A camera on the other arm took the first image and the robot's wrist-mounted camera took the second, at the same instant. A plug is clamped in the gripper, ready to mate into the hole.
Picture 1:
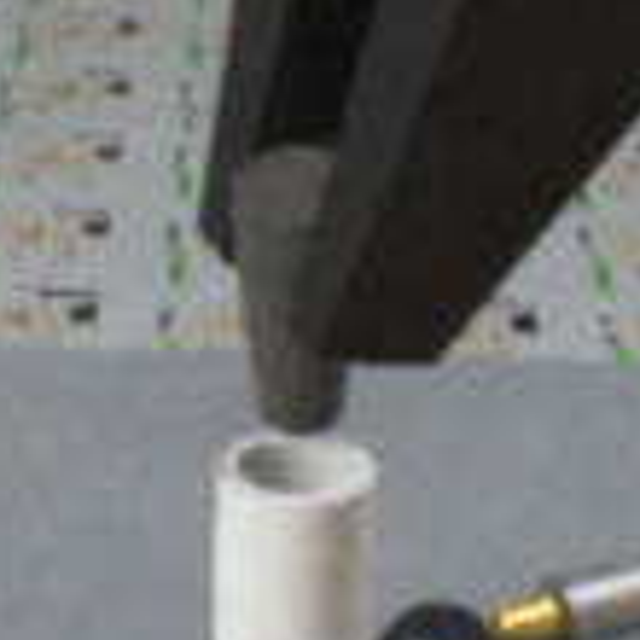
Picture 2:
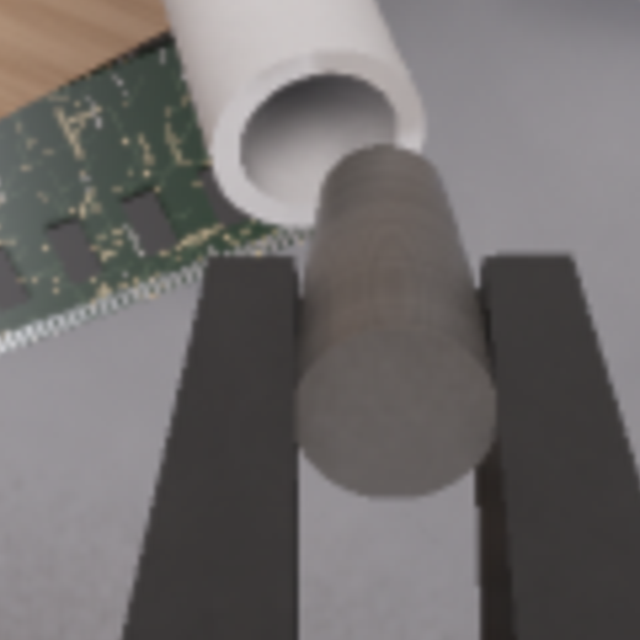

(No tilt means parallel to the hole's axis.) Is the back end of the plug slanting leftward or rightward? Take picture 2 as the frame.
It slants leftward.

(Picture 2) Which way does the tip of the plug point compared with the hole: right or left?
Right

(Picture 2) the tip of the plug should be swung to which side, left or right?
left

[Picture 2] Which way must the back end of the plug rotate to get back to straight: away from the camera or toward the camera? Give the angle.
Away from the camera, 14°

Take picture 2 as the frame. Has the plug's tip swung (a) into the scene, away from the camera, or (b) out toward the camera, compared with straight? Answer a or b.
a

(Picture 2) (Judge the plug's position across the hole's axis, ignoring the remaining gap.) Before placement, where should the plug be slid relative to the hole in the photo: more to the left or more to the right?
It should be slid more to the left.

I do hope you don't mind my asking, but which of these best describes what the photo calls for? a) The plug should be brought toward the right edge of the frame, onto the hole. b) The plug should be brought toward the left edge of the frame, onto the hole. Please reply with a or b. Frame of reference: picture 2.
b

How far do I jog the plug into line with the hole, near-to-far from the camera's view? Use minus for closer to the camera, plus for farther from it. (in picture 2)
-3.7 mm

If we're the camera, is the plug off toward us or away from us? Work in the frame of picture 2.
away from us
